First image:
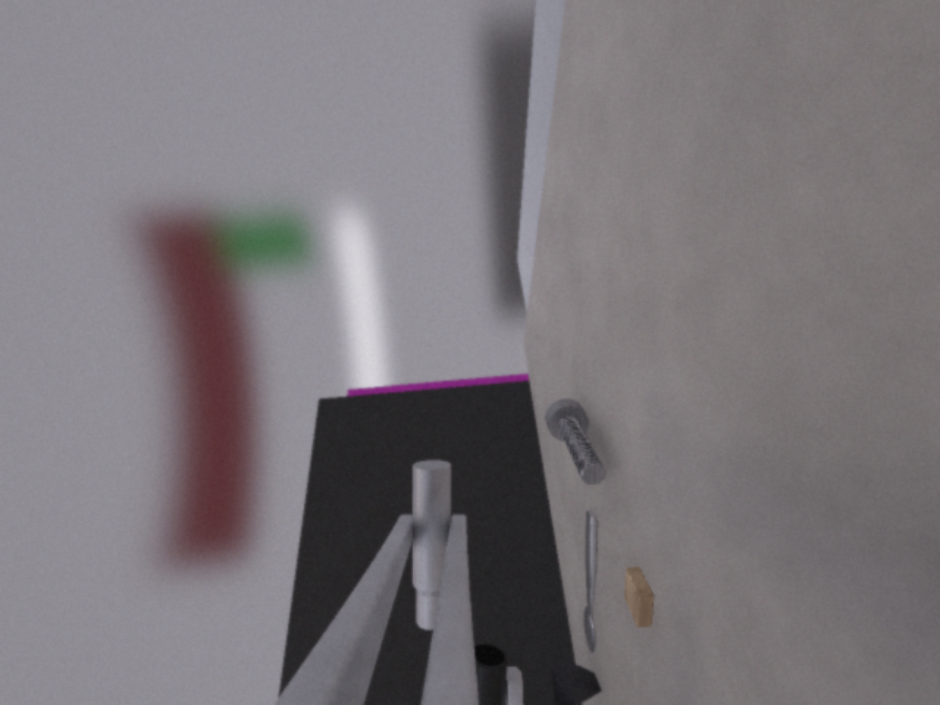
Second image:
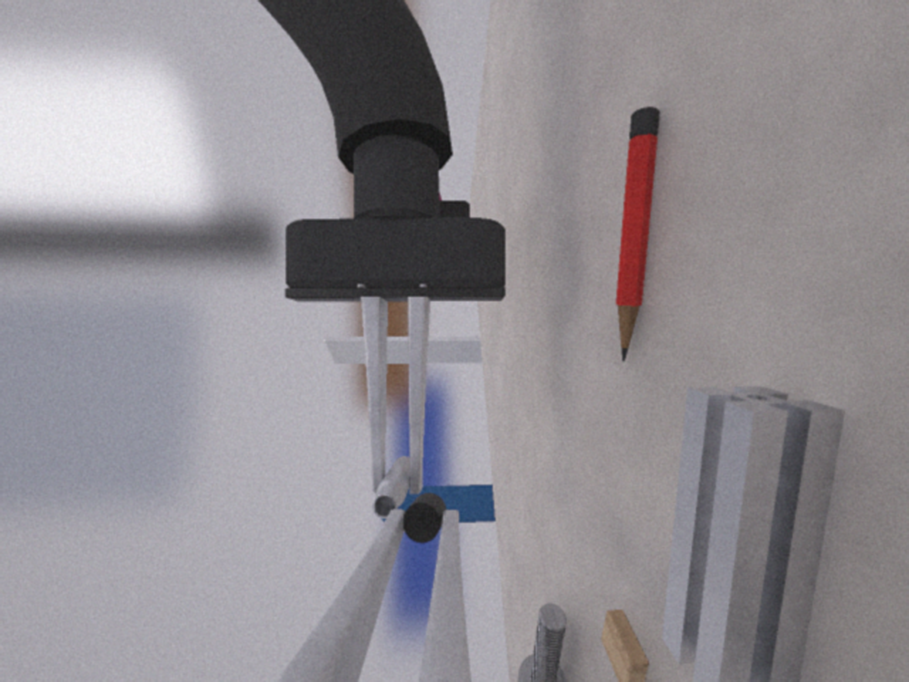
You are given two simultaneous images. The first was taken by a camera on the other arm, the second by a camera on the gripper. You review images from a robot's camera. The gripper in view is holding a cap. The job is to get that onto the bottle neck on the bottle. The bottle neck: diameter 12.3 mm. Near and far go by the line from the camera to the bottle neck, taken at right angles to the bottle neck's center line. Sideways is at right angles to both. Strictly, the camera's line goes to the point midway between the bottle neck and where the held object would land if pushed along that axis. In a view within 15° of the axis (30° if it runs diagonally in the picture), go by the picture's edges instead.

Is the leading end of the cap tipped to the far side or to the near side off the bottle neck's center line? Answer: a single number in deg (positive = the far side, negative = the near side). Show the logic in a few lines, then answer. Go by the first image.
Leading end at [488, 654]
10 mm back along its center line: [485, 681]
If it were straight, that would be at [488, 680]
The difference has a component of 1.9 px to the near side
At about 2.02 px/mm, that's 1.9 / 2.02 = 0.9 mm
Its tail end leans asin(0.9 / 10) = 5° that way, so its leading end points to the far side
Answer: 5

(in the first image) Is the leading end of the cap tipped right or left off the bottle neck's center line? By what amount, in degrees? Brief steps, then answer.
Leading end at [488, 654]
10 mm back along its center line: [485, 681]
If it were straight, that would be at [488, 680]
The difference has a component of 3.0 px left
At about 2.5 px/mm, that's 3.0 / 2.5 = 1.2 mm
Its tail end leans asin(1.2 / 10) = 7° that way, so its leading end points right
Answer: Right, 7 deg

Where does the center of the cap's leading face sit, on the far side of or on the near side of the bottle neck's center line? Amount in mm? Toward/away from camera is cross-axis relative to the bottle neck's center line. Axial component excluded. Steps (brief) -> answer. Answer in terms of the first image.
The first image: leading end at [488, 654], bottle neck at [431, 620]
The second image: leading end at [429, 510], bottle neck at [384, 506]
Let g be the gap along the axis, d the offset away from the first image's camera, and s the offset to the right in the first image
s ≈ 22.9 mm
In the first image it looks 12.9 mm out along the axis: 0.84 g - 0.54 d + 0.04 s = 12.9
In the second image it looks -7.1 mm out along the axis: 0.4 g + 0.82 d - 0.4 s = -7.1
Solving: g = 12.1 mm, d = -3.4 mm
Answer: Near side, 3.4 mm
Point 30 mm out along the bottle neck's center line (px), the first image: [431, 694]
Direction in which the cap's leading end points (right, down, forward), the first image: [0.12, -0.99, 0.11]
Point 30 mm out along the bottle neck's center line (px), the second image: [369, 534]
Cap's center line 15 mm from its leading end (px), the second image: [421, 521]
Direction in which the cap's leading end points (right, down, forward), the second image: [0.13, 0.12, 0.98]
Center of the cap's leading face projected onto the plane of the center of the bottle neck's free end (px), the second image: [431, 500]
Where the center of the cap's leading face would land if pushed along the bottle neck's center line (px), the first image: [488, 624]

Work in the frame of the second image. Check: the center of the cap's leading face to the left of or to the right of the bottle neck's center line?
Right

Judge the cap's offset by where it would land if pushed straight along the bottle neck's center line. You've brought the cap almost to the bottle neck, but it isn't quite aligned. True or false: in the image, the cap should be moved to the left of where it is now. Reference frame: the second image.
True
